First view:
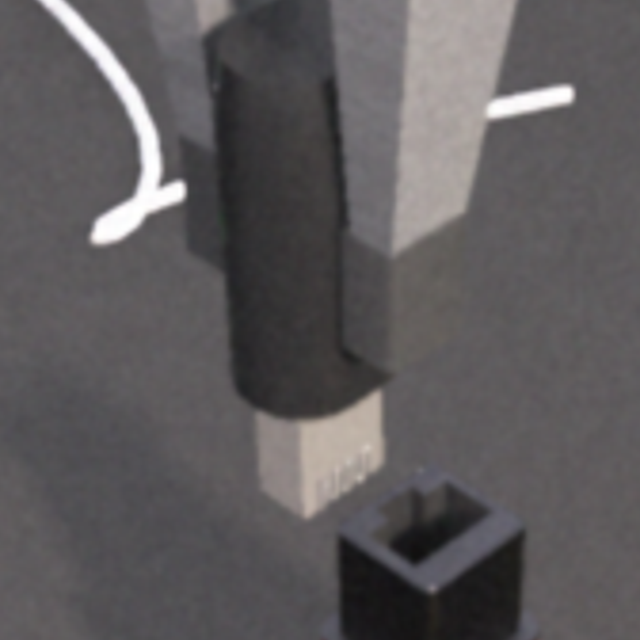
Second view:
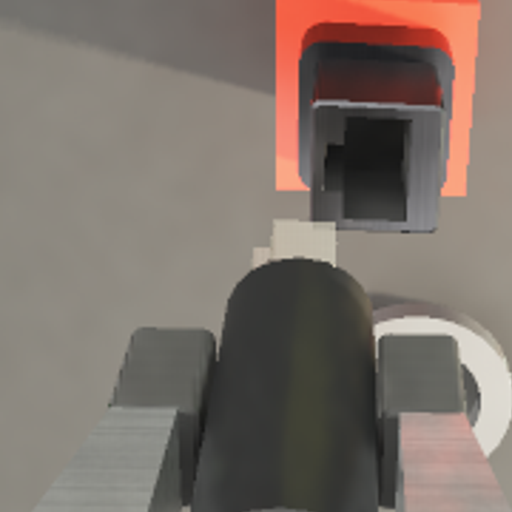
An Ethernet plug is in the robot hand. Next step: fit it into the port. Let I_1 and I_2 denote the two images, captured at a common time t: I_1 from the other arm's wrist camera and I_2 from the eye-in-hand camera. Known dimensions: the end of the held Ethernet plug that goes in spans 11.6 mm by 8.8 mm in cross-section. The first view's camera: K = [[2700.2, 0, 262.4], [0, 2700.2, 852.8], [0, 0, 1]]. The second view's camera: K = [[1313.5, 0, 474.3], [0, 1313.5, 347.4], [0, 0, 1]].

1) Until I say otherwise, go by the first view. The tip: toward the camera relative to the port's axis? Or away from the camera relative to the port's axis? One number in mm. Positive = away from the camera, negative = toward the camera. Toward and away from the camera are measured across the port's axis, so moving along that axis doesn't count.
-1
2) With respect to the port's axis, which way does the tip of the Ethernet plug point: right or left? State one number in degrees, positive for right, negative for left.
1
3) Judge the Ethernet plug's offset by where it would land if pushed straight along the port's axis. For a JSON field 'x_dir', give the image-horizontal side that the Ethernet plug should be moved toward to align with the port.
right
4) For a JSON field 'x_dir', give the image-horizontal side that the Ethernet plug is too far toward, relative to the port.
left
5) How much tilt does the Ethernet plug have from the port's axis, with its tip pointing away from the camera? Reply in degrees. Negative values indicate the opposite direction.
1
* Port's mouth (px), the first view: [431, 523]
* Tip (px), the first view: [321, 479]
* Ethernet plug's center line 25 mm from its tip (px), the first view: [313, 290]
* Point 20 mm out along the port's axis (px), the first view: [432, 378]
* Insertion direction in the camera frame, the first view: [0.04, 0.65, 0.76]
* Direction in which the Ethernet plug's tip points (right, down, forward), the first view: [0.05, 0.64, 0.77]
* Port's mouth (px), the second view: [376, 170]
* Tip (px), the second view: [305, 268]
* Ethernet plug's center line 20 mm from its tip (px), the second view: [298, 361]
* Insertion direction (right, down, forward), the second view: [-0.08, -0.49, 0.87]
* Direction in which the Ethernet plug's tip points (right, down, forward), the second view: [-0.08, -0.51, 0.86]
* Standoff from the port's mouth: 7 mm
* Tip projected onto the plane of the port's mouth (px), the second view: [307, 240]
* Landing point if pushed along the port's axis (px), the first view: [323, 530]
